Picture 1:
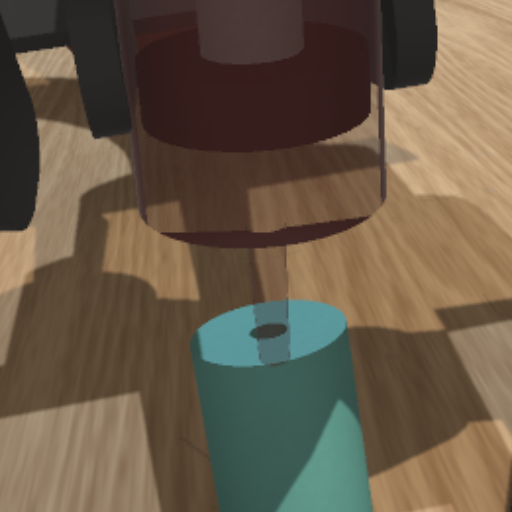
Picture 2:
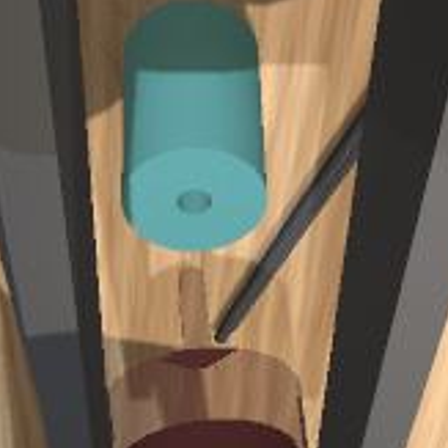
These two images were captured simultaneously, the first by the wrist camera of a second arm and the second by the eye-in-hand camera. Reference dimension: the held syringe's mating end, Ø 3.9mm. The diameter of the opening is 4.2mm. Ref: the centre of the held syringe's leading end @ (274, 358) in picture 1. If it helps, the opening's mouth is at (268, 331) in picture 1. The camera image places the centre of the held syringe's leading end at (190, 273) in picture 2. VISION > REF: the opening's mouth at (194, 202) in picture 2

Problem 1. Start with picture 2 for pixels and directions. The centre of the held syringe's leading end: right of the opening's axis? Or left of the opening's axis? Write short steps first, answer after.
Tip at (190, 273), opening at (194, 202)
Gap along the axis ≈ 1.6 mm
Pushed straight in, it lands at (190, 263)
Its miss has a component of 5.4 px left
Scale that way ≈ 8.18 px/mm
Offset = 5.4 / 8.18 = 0.7 mm
Answer: left
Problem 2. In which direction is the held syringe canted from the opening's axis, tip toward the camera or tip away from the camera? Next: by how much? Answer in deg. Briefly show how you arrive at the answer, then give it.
If it were straight, the held syringe would be seen about 50° from end-on
It's seen about 56° from end-on
Its back end leans 56 - 50 = 6° away from the camera, so its tip points toward the camera
Answer: toward, 6°
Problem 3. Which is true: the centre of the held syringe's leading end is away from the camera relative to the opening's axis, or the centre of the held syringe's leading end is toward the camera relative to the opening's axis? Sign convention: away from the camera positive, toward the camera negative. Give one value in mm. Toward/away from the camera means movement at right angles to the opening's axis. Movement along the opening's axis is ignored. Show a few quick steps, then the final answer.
Picture 2: tip at (190, 273), opening at (194, 202)
Picture 1: tip at (274, 358), opening at (268, 331)
Let g be the gap along the axis, d the offset away from picture 2's camera, and s the offset to the right in picture 2
s ≈ -0.7 mm
In picture 2 it looks 8.6 mm out along the axis: 0.73 g + 0.69 d = 8.6
In picture 1 it looks -2.8 mm out along the axis: 0.92 g - 0.39 d + 0.03 s = -2.8
Solving: g = 1.6 mm, d = 10.8 mm
Answer: +10.8
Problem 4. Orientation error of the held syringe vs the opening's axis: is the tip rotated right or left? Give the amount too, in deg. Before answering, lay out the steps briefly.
Tip at (190, 273)
20 mm back along its center line: (204, 414)
If it were straight, that would be at (193, 405)
The difference has a component of 10.8 px right
At about 8.43 px/mm, that's 10.8 / 8.43 = 1.3 mm
Its back end leans asin(1.3 / 20) = 4° that way, so its tip points left
Answer: left, 4°
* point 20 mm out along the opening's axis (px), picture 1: (240, 157)
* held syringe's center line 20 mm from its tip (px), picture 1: (261, 174)
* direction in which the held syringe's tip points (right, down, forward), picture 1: [0.05, 0.93, 0.36]
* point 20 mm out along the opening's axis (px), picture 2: (197, 337)
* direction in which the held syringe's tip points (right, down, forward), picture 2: [-0.07, -0.92, 0.38]
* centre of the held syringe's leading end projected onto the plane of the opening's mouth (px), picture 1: (276, 372)
